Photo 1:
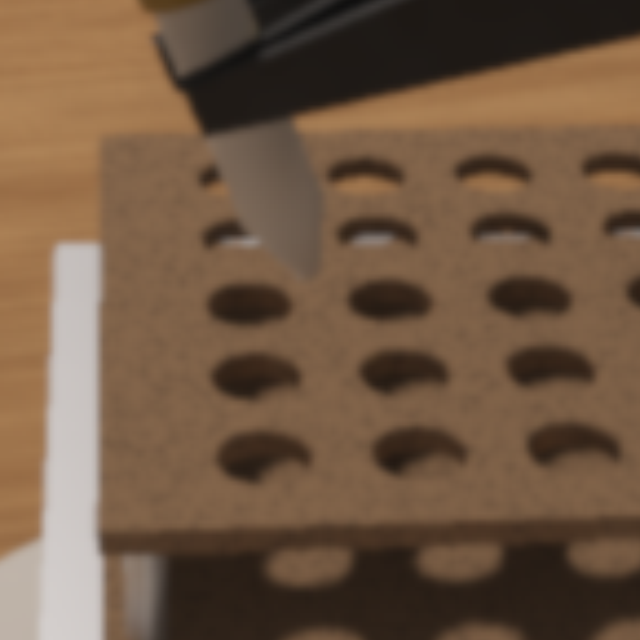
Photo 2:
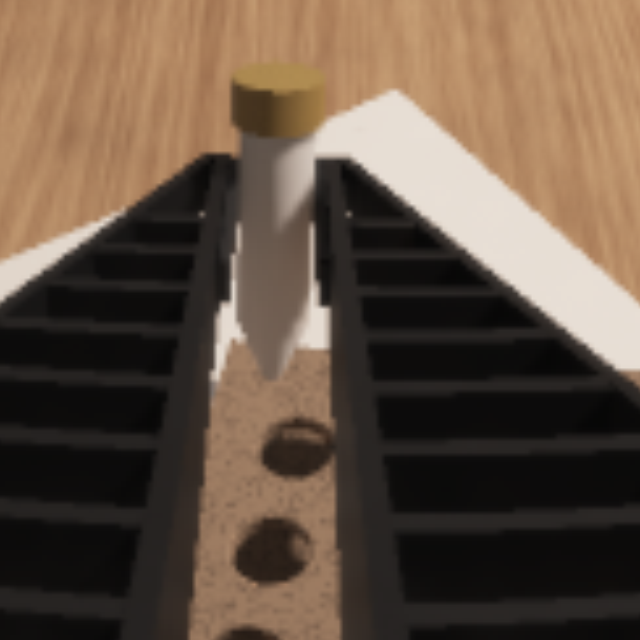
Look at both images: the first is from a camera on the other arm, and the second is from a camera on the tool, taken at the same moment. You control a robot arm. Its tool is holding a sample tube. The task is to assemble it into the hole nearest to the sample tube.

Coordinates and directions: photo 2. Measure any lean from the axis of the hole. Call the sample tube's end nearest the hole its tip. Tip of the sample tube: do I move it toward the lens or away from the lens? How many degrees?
Away from the lens, 19.5°
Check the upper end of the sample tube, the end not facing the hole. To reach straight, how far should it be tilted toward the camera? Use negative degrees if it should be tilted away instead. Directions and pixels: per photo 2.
19.5°
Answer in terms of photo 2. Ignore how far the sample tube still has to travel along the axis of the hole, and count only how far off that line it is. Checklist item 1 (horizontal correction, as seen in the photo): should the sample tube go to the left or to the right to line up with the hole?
Right
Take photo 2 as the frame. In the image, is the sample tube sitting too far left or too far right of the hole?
Left
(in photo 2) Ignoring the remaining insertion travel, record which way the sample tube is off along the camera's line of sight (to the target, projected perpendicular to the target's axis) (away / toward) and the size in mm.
Toward, 5 mm
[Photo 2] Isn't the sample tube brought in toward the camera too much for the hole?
Yes
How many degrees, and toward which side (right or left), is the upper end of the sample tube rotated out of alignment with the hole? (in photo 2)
7.1° to the right
